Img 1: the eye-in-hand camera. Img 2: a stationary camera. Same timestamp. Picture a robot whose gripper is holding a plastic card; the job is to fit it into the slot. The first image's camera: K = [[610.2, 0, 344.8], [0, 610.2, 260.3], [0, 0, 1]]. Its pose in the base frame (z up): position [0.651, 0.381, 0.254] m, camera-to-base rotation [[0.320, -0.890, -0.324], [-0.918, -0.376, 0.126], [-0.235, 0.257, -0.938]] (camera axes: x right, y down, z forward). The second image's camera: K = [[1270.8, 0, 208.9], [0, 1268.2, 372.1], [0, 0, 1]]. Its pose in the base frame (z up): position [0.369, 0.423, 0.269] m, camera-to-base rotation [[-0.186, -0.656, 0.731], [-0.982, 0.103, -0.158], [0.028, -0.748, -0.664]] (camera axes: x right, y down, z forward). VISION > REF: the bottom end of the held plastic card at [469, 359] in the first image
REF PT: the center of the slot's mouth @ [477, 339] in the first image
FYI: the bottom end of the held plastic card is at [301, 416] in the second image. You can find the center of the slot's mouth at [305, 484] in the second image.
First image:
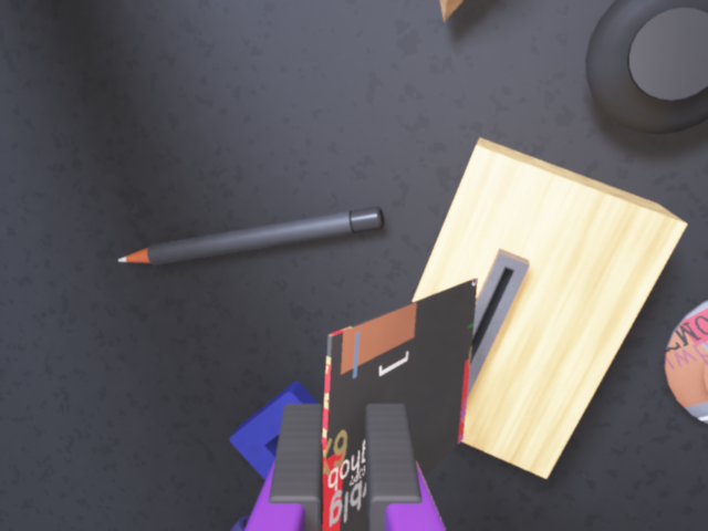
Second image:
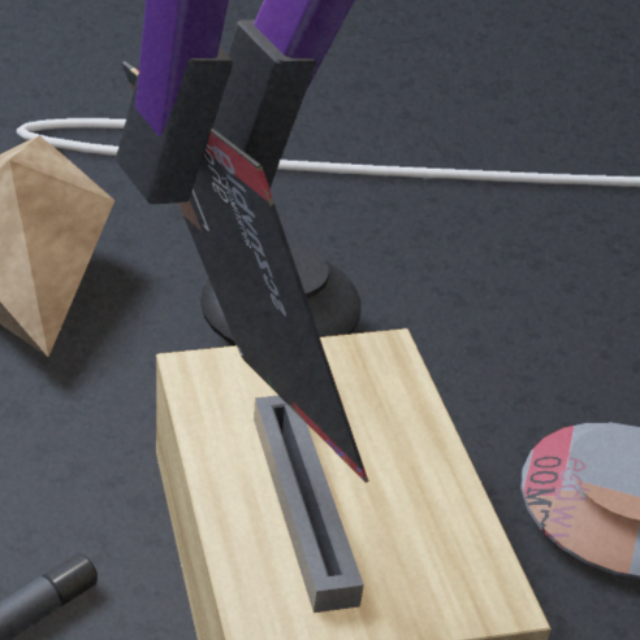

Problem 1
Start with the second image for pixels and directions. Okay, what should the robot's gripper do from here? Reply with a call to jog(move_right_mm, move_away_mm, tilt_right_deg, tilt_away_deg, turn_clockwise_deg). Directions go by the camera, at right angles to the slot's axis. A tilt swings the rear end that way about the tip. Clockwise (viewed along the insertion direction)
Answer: jog(2.7, -0.2, 18, 6, 19)
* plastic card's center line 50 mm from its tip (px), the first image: [400, 408]
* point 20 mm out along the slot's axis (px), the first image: [475, 362]
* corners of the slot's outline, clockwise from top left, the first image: [505, 268], [514, 271], [451, 405], [444, 402]
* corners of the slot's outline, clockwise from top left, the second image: [273, 406], [284, 404], [342, 573], [329, 575]
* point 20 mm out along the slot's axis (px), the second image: [312, 424]
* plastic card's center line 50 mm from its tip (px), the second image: [240, 254]
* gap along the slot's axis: 22.0 mm
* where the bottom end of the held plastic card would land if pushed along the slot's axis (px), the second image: [294, 482]
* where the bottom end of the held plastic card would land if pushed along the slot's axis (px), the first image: [472, 334]

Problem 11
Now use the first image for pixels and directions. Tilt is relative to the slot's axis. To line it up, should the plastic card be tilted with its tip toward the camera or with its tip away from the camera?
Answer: Tilt it 7° with its tip toward the camera.

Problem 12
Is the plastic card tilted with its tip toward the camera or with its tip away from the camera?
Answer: It's tilted 7° with its tip away from the camera.

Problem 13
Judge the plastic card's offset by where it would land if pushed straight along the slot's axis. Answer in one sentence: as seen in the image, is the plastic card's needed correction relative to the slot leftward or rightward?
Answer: Its needed correction is rightward.
